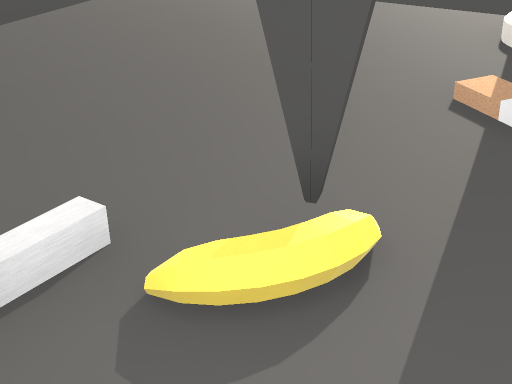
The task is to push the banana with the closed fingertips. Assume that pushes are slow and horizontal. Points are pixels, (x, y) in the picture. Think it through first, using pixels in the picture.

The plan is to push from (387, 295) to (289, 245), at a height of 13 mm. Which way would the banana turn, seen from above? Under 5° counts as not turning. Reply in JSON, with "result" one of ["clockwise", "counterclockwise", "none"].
Center of mass: (282, 257)
Looking along the push, its line passes 6 mm right of the center of mass.
Pushing on the right turns it counterclockwise.
Answer: {"result": "counterclockwise"}
